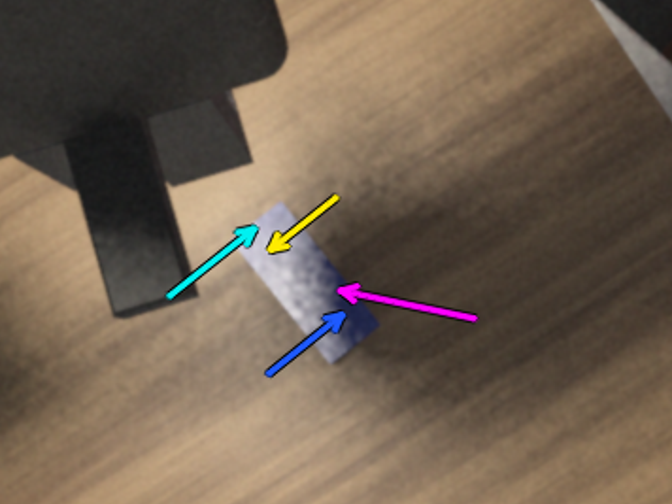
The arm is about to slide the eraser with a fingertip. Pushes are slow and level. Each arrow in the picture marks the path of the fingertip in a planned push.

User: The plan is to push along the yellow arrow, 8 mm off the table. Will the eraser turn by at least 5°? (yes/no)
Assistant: yes
